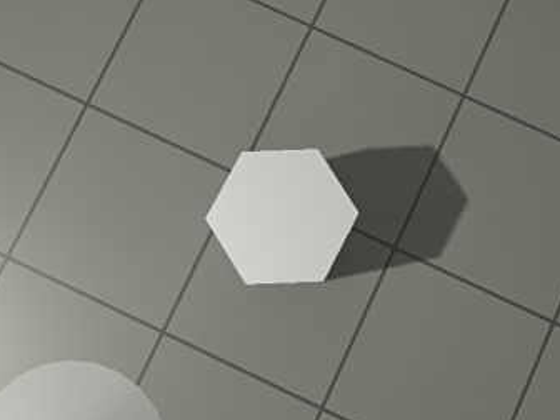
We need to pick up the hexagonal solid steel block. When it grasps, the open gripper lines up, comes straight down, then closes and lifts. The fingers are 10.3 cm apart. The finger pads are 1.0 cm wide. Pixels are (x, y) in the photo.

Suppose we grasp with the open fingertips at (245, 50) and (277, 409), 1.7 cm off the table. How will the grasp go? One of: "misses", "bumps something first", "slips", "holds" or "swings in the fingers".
holds
